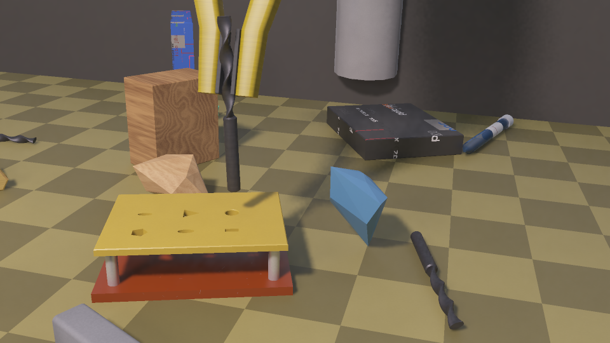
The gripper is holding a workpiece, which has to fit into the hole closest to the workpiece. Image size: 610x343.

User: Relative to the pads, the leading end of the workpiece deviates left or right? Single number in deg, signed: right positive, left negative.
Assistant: 2.4
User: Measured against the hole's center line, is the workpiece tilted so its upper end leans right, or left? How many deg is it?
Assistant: Left, 2.2 degrees
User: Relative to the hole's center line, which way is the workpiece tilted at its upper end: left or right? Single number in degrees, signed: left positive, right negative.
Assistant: 2.2
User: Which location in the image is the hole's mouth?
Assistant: (231, 212)
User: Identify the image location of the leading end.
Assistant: (234, 190)
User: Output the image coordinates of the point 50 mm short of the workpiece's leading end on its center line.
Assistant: (227, 82)
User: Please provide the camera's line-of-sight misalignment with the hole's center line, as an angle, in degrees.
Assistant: 65.2 degrees
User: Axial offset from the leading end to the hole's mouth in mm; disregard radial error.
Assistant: 12 mm
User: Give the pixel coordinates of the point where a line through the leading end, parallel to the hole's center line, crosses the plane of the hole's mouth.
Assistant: (234, 213)
